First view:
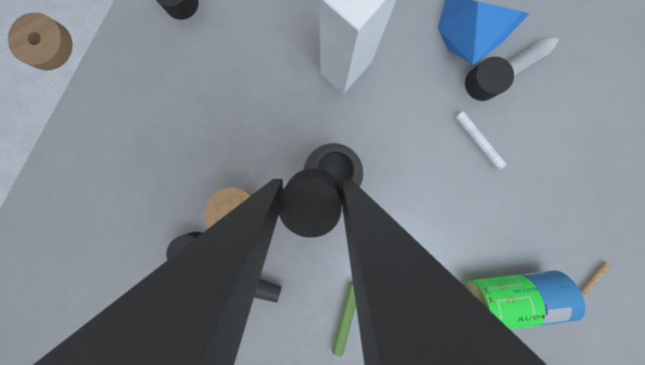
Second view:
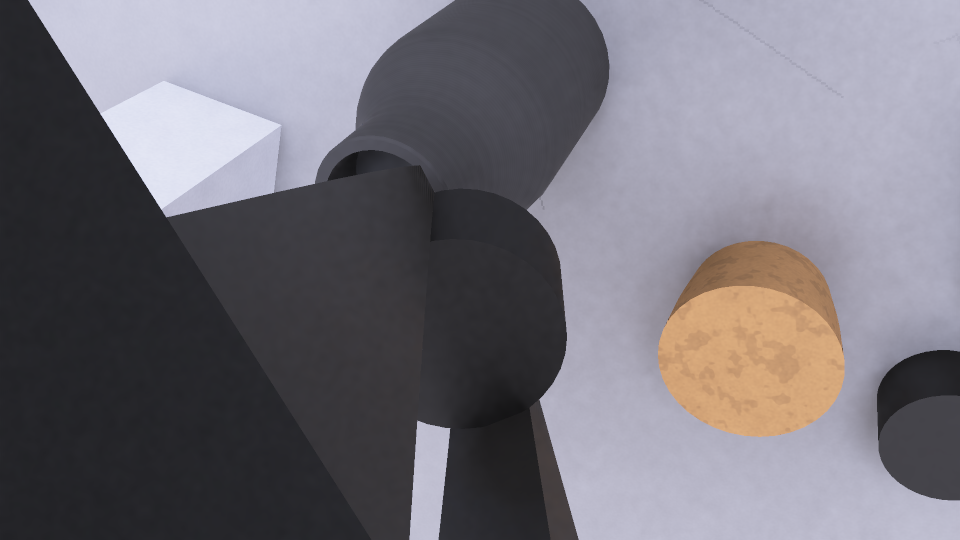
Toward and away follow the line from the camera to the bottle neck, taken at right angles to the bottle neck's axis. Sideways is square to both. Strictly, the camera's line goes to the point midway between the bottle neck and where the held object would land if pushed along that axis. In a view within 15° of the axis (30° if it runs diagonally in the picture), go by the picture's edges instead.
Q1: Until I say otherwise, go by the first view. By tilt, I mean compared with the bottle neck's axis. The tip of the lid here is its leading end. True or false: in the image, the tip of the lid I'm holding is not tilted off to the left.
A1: True
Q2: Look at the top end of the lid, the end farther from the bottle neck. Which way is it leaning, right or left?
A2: Left
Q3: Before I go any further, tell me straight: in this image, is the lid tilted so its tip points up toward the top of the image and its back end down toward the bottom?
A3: Yes
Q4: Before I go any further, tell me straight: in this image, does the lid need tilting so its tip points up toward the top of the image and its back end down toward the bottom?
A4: No
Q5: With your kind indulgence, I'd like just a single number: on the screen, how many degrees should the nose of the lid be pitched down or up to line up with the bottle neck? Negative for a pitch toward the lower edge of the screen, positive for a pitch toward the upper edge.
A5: -17°
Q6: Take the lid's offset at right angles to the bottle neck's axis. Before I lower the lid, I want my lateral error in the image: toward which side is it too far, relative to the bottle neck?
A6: The left.
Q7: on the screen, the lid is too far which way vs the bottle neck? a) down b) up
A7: a
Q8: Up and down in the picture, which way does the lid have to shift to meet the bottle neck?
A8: Up
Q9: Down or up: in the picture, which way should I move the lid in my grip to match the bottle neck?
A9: up
